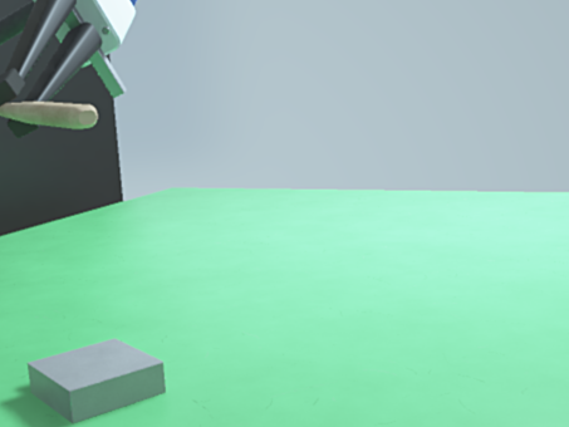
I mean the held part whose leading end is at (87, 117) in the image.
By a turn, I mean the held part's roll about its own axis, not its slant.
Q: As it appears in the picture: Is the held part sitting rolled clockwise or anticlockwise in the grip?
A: clockwise
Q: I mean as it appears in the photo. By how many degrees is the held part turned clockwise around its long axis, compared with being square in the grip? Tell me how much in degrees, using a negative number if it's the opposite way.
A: +31
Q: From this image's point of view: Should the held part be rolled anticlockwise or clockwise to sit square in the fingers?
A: anticlockwise
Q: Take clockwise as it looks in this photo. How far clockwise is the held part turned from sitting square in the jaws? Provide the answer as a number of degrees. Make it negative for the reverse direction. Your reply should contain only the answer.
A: +31
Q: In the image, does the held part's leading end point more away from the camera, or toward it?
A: toward
